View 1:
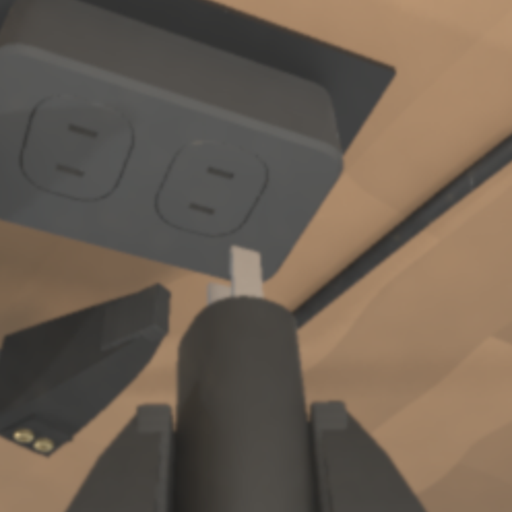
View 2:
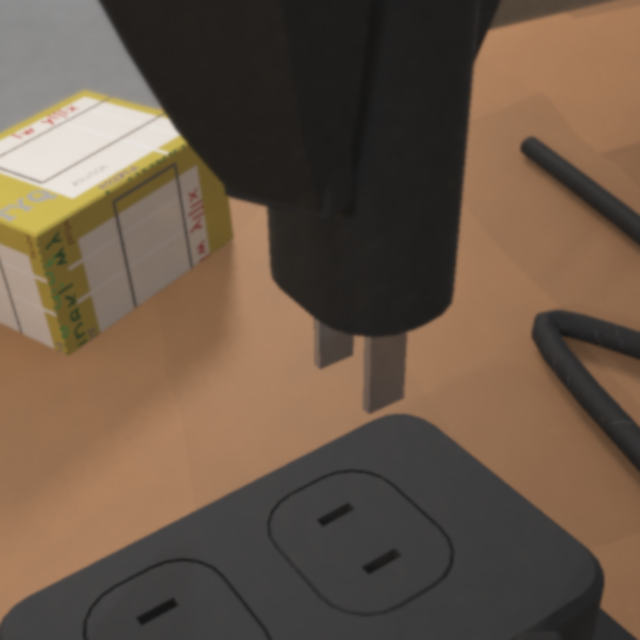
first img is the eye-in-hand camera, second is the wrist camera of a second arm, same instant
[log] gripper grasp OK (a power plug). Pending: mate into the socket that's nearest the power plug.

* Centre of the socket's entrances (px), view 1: (210, 191)
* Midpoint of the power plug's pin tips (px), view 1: (232, 268)
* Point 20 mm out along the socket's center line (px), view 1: (209, 248)
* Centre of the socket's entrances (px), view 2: (358, 537)
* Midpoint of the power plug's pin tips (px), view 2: (358, 383)
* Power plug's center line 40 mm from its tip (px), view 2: (361, 136)
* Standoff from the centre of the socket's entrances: 28 mm
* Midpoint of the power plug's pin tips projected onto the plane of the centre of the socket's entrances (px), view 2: (362, 512)
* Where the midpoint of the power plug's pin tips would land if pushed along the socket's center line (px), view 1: (231, 184)
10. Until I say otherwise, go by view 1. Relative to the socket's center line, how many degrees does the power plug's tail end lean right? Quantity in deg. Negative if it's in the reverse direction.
1
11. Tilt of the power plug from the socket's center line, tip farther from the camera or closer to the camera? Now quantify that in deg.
Closer, 2°
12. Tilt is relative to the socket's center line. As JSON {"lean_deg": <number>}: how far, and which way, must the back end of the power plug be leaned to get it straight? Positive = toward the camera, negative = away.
{"lean_deg": 2}
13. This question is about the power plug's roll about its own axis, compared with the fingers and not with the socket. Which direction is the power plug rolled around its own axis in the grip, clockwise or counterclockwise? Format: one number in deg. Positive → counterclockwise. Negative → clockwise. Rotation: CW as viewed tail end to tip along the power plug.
-24
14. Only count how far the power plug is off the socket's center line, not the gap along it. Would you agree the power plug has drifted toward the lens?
Yes
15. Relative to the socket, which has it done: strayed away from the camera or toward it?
toward
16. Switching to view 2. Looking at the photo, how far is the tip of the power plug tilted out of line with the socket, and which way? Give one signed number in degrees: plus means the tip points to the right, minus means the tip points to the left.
-2°
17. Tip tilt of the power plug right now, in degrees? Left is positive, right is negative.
+2°
